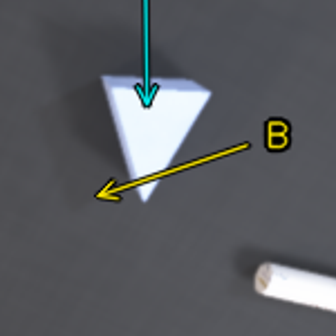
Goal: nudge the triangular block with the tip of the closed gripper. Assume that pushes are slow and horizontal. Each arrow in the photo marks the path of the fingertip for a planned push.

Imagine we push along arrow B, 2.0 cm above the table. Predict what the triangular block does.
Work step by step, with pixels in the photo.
The push goes from [247, 145] to [98, 195].
In the photo, it goes mostly left.
The center of mass is at [148, 121].
The push's line passes below the center of mass.
Pushing left, below the center of mass, turns it clockwise.
Answer: It slides, and turns clockwise by about 30° (seen from above).
